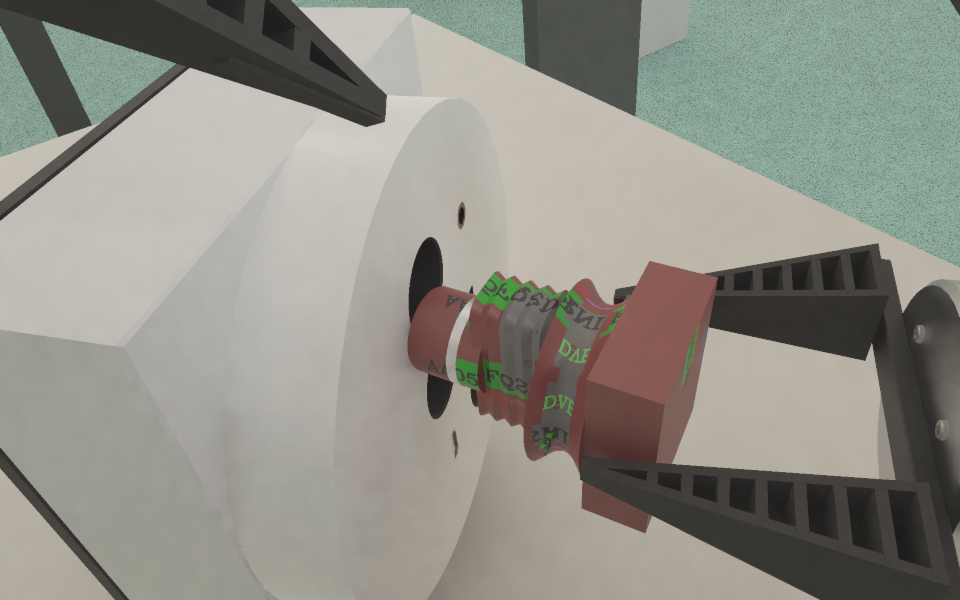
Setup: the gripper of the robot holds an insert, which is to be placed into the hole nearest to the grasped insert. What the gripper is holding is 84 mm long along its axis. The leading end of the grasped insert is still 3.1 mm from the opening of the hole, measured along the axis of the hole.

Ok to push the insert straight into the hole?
No. Swing the insert's back end 9.4° up in the image and 8.2° away from the camera, pivoting on its tip. Shift the insert 12.9 mm up in the image and 1.4 mm away from the camera. Then guide it straight in.
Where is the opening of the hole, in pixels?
(426,287)
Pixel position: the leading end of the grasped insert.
(429,327)
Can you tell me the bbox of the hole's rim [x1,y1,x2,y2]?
[409, 239, 442, 336]
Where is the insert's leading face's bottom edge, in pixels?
(419,367)
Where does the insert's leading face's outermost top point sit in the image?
(440,287)
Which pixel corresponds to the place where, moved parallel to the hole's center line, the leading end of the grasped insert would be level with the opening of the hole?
(421,326)
